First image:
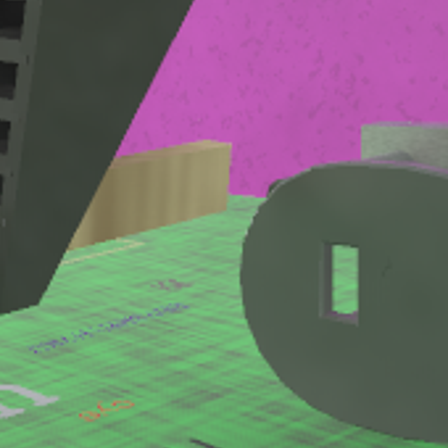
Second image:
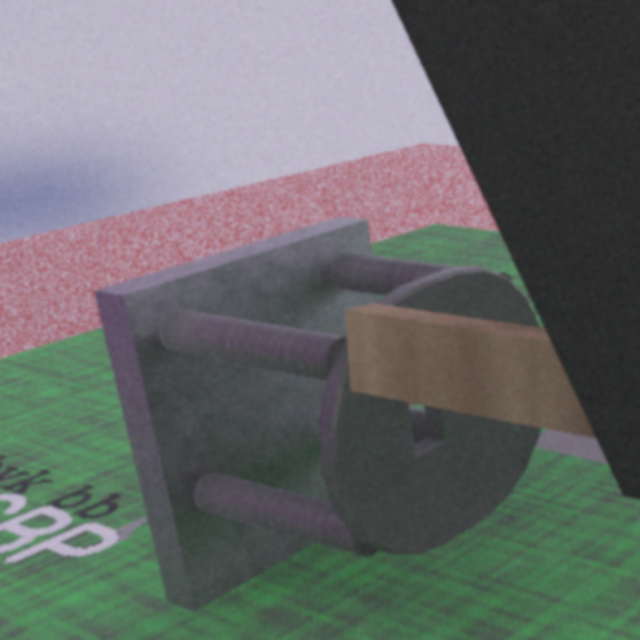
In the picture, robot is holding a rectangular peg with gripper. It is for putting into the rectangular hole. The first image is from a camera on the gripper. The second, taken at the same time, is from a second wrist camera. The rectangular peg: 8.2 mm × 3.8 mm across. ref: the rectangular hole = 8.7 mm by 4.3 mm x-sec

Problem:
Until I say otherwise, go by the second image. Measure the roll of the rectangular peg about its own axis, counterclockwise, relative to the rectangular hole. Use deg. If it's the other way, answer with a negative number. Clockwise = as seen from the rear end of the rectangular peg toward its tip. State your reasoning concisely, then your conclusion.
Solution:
Across its tip, its midline runs from (357, 306) to (363, 386)
Matched to the rectangular hole, that would run from (354, 307) to (366, 385)
So it's rolled about 6° clockwise
Answer: -6
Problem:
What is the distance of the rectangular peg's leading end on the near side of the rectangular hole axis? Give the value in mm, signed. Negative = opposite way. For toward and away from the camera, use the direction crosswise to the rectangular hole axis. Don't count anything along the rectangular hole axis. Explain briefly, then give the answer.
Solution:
The second image: tip at (360, 346), rectangular hole at (425, 411)
The first image: tip at (217, 174), rectangular hole at (338, 282)
Let g be the gap along the axis, d the offset away from the second image's camera, and s the offset downward in the second image
s ≈ -5.5 mm
In the second image it looks -7.5 mm out along the axis: 0.77 g + 0.64 d + 0.02 s = -7.5
In the first image it looks 8.2 mm out along the axis: 0.58 g - 0.5 d + 0.64 s = 8.2
Solving: g = 5.0 mm, d = -17.6 mm
Answer: 17.6
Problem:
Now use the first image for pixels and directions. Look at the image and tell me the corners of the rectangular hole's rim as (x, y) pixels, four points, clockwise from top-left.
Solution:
(322, 244), (355, 248), (355, 321), (322, 314)
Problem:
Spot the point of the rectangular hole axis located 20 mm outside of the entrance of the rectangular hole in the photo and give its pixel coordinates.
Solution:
(230, 321)
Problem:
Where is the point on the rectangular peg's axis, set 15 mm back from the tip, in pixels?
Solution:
(132, 193)
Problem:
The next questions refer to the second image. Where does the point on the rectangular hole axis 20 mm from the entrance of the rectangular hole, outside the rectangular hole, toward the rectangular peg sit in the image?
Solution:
(570, 440)
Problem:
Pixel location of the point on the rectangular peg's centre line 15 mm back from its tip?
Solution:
(479, 367)
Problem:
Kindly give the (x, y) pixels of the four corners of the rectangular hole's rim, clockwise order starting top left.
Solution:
(408, 381), (433, 369), (442, 439), (417, 453)
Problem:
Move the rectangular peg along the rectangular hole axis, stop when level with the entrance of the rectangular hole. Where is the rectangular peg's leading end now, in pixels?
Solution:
(323, 340)
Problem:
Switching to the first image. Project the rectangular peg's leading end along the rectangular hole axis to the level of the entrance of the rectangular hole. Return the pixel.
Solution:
(243, 168)
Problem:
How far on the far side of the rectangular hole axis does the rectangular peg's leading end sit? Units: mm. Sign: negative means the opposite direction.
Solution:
8.3
